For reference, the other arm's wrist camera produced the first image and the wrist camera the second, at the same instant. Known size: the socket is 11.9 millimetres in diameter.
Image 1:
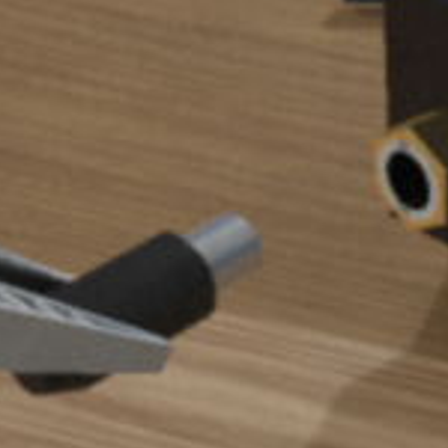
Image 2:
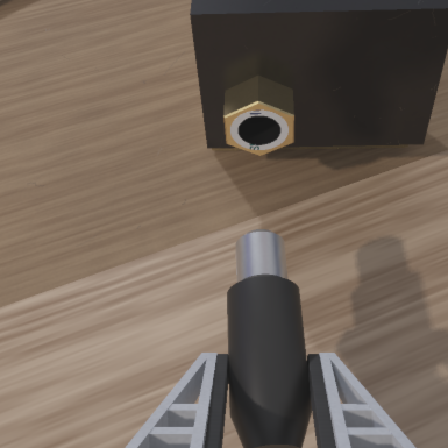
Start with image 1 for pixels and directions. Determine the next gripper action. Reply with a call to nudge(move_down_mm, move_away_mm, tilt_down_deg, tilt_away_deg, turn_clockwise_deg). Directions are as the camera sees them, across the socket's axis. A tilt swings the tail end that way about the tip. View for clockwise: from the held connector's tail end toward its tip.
nudge(2.9, 2.4, -4, 1, 0)
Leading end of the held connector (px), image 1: [247, 239]
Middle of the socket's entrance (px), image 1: [408, 180]
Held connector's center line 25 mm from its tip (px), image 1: [131, 305]
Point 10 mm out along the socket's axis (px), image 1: [368, 200]
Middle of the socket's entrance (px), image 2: [259, 130]
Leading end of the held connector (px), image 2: [259, 238]
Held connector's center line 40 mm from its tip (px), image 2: [271, 418]
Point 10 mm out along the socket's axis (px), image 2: [259, 158]
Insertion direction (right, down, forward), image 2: [0.01, -0.75, 0.66]
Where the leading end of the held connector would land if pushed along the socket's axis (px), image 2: [259, 121]
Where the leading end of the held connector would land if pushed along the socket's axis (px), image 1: [408, 163]
